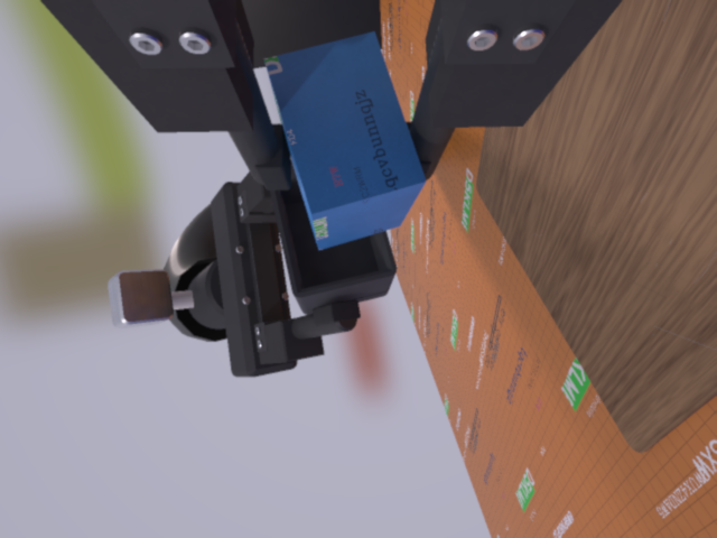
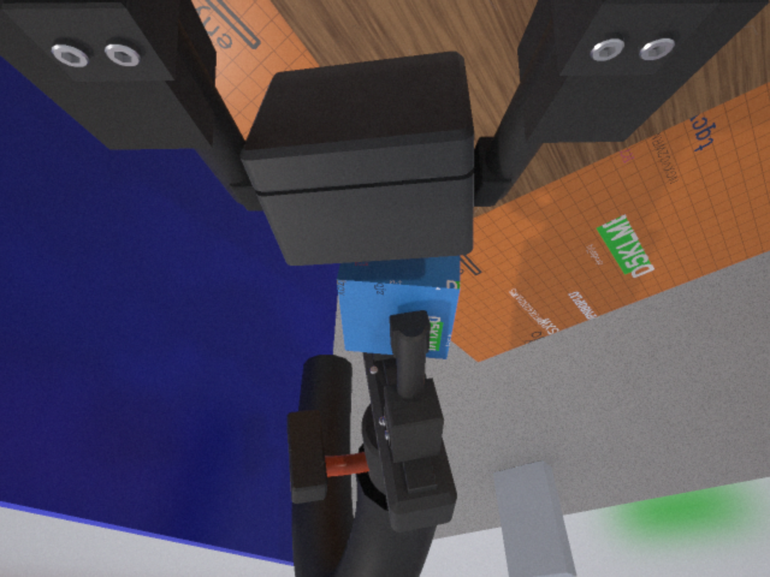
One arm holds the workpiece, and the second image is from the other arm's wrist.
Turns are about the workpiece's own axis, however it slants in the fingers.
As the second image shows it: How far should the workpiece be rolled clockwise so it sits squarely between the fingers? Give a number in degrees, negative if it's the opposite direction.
-16

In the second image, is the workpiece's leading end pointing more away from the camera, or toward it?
toward
